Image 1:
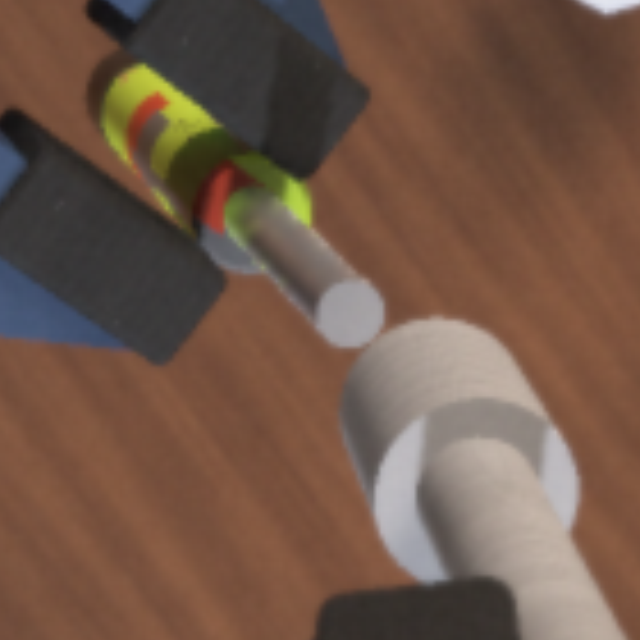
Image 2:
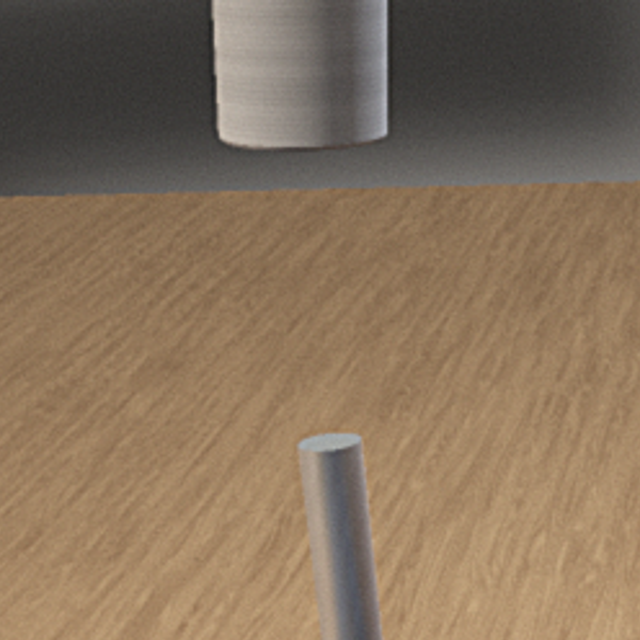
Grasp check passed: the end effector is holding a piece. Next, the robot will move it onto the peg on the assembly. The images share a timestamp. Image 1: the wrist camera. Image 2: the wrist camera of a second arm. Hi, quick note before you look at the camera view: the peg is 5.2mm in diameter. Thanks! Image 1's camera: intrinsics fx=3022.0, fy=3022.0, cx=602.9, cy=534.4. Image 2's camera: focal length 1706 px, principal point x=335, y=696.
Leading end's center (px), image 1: x=432, y=408
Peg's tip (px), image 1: x=350, y=314
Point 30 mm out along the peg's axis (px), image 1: x=452, y=417
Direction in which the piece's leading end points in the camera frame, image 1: [-0.20, -0.33, 0.92]
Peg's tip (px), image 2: x=329, y=441
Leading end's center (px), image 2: x=303, y=137
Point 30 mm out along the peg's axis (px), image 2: x=284, y=47
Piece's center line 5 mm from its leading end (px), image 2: x=301, y=67
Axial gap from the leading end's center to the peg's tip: 23.5 mm
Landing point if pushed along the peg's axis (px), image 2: x=337, y=437
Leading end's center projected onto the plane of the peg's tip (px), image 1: x=355, y=328
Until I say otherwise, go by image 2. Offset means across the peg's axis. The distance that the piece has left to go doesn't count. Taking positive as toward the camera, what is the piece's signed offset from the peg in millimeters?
-0.9 mm
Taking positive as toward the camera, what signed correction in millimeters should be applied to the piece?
+0.9 mm
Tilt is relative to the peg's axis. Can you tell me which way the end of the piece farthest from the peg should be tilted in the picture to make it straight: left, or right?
Left
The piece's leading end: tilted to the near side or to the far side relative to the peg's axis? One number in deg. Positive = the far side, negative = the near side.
+3.5
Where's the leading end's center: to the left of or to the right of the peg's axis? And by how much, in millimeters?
Right, 0.6 mm
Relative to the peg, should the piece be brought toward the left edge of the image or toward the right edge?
It should be brought toward the left edge.
